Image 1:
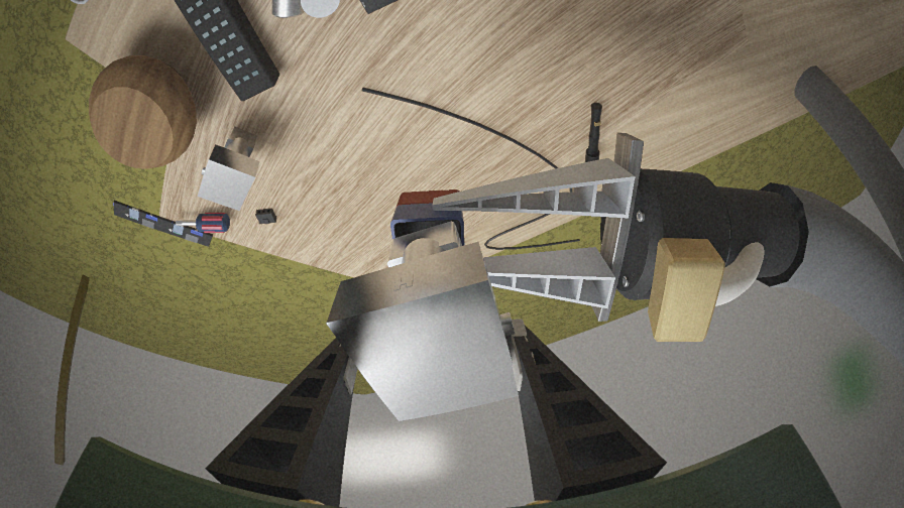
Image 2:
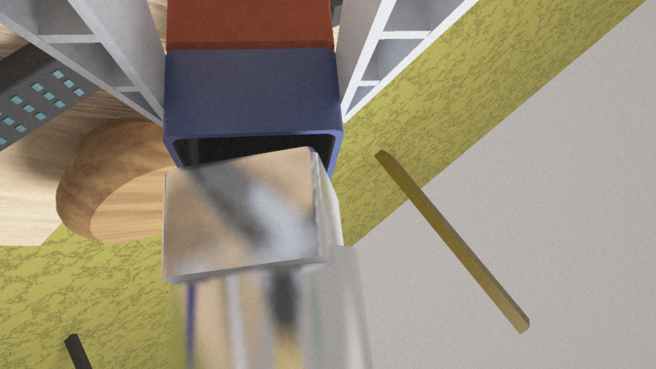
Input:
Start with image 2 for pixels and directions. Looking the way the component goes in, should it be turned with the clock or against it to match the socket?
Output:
With it

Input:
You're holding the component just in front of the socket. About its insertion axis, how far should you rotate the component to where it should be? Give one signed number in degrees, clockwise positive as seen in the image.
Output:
+14°

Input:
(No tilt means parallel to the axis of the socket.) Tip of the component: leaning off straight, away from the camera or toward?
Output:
Away

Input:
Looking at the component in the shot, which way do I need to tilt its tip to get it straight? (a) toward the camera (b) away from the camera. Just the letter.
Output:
a

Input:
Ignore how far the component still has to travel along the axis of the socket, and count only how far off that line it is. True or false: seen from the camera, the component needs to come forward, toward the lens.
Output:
False

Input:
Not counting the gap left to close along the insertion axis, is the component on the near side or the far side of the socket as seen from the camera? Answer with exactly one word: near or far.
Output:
near

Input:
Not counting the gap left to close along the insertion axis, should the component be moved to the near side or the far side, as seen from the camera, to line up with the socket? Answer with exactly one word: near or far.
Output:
far

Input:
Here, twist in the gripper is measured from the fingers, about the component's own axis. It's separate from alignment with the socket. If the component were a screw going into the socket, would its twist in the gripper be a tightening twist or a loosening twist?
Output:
It would be a loosening twist of 16 degrees.
